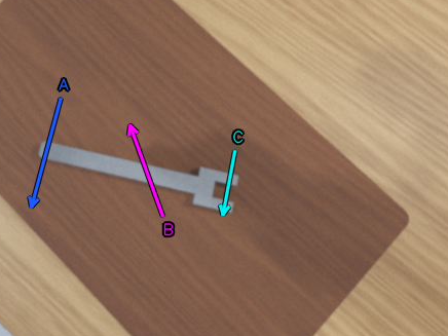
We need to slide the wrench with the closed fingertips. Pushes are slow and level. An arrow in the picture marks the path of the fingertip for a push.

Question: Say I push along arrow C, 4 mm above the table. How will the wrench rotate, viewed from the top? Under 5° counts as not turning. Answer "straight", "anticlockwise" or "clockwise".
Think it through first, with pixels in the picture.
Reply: The push goes from [234, 151] to [223, 214].
In the picture, it goes mostly down.
The center of mass is at [145, 173].
The push's line passes right of the center of mass.
Pushing down, right of the center of mass, turns it clockwise.
Answer: clockwise
